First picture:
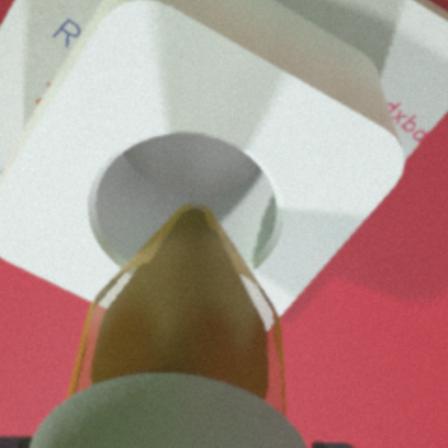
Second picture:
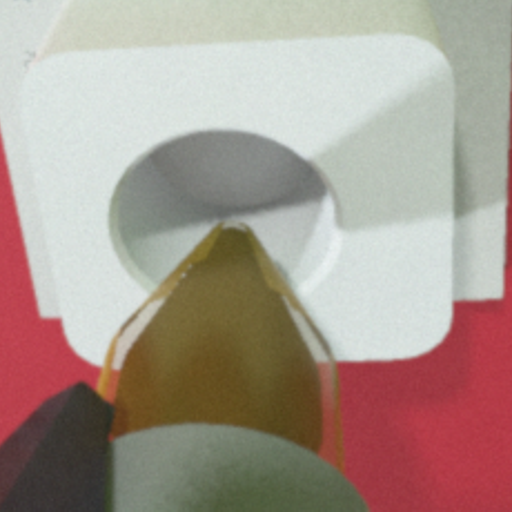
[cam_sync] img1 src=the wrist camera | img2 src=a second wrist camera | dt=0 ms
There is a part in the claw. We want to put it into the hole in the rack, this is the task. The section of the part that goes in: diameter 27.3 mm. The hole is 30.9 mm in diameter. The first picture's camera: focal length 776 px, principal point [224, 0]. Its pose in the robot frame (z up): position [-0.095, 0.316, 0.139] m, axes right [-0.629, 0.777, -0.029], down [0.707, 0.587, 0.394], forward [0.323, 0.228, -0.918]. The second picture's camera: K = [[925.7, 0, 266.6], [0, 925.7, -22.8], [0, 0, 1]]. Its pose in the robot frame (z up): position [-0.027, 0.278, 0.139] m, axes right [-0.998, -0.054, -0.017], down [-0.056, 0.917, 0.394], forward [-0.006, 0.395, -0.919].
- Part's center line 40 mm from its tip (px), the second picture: [210, 502]
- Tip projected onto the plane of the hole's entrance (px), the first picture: [195, 214]
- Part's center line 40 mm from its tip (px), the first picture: [174, 439]
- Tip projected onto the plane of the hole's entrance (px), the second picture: [232, 235]
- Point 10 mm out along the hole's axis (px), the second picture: [221, 276]
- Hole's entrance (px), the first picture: [185, 214]
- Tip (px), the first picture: [194, 219]
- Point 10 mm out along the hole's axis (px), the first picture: [180, 256]
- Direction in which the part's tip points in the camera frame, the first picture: [0.03, -0.40, 0.92]
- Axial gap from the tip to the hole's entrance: 1 mm
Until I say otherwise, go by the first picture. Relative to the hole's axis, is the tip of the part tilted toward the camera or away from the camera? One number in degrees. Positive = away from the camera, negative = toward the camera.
-0.3
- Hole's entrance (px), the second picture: [225, 227]
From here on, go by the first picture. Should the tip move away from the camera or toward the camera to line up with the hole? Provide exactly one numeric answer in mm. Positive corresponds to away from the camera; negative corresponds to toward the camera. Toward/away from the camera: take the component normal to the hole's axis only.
0
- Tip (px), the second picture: [232, 240]
